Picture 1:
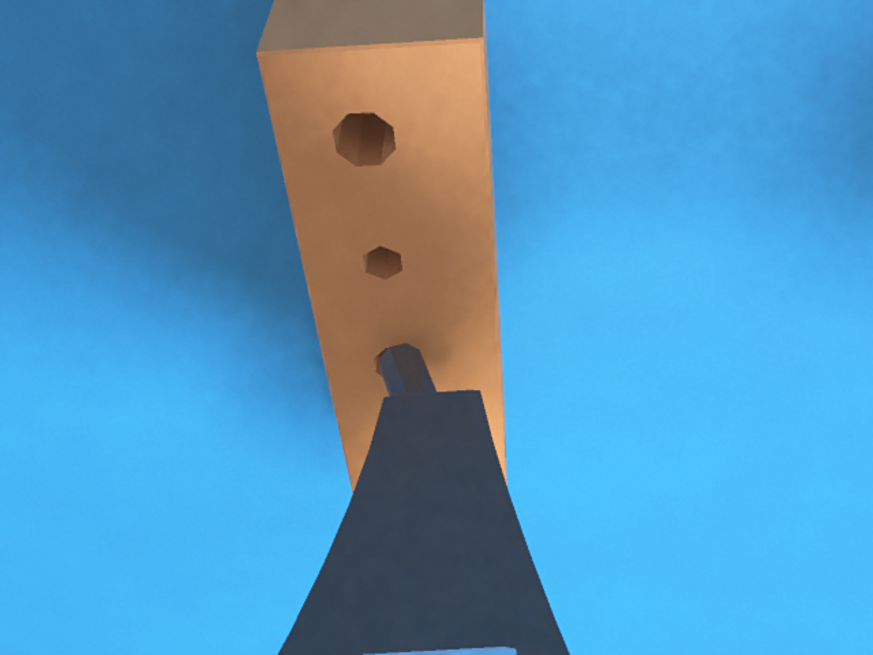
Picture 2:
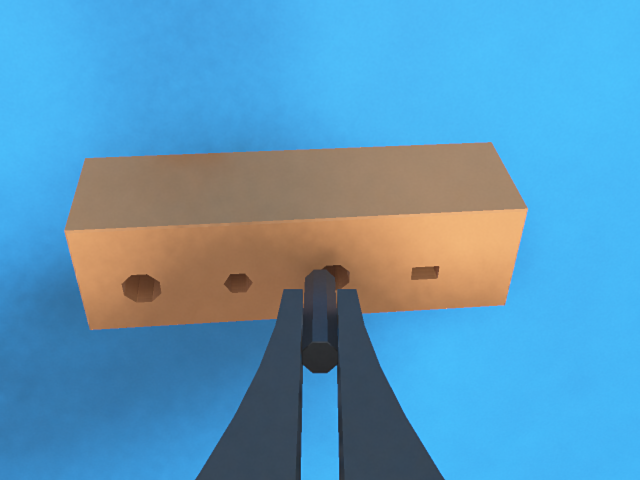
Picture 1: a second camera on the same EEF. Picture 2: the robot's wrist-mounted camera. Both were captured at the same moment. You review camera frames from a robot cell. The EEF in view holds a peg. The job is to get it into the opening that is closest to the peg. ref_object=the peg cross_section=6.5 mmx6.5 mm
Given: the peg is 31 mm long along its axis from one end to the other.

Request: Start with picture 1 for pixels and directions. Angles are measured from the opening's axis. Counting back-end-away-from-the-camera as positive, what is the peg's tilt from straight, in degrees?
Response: -8.6 degrees

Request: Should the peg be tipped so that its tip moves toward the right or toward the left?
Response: Its tip should move toward the right.

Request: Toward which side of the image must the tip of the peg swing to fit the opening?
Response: Right

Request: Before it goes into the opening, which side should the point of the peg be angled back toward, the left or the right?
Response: It should be angled back toward the right.

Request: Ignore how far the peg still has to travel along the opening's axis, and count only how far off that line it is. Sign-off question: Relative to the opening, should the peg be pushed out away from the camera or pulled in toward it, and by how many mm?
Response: Out away from the camera, 3.1 mm
